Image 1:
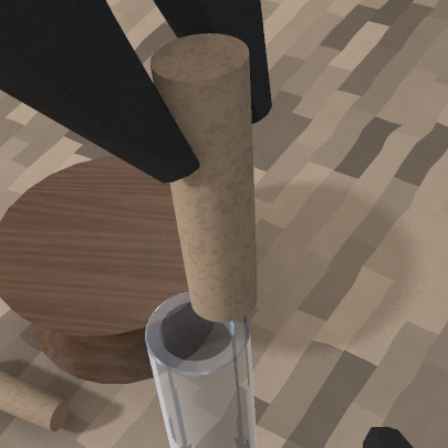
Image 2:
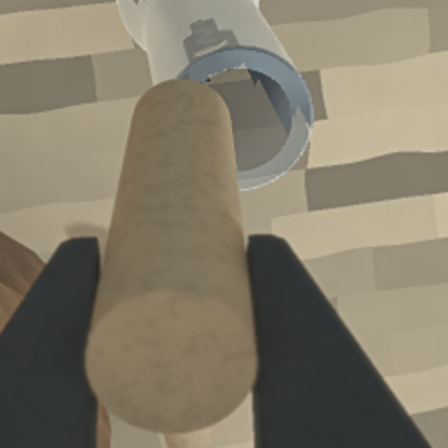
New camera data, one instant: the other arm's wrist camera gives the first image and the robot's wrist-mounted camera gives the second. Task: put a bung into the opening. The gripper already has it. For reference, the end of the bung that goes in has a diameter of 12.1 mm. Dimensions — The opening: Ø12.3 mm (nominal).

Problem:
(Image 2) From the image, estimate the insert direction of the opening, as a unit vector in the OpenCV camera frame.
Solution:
[-0.09, -0.26, 0.96]
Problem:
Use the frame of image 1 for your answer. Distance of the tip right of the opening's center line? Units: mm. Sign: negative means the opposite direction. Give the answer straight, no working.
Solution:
5.1
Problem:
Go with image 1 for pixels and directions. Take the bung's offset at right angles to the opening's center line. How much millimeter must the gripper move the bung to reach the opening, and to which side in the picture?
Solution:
5.1 mm to the left
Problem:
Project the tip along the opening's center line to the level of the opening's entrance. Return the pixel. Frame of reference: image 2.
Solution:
(180, 118)
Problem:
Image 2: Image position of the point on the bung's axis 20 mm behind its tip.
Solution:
(177, 212)
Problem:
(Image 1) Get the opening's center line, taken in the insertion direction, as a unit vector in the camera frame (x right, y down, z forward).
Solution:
[0.12, 0.62, 0.77]
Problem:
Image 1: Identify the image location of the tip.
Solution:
(223, 298)
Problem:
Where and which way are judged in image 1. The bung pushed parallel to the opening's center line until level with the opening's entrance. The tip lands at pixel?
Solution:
(224, 306)
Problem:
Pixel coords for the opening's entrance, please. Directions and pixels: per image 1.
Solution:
(196, 330)
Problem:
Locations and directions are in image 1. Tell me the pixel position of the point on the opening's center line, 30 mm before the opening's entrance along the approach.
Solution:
(177, 199)
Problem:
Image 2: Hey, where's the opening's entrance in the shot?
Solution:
(238, 120)
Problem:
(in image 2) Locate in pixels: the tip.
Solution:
(181, 124)
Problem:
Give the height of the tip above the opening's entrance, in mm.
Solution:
2.0
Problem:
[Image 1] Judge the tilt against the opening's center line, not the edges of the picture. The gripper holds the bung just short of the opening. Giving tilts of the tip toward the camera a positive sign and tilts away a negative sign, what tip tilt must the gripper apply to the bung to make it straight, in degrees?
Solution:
-8°
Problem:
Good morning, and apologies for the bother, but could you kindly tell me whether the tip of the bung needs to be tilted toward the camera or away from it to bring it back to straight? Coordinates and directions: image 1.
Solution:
Away
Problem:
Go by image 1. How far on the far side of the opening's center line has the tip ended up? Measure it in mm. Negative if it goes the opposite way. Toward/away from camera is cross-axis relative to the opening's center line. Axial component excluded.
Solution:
4.3
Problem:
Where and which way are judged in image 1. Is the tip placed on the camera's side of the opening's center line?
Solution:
no
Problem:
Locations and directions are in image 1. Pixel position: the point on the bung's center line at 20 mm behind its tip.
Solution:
(214, 201)
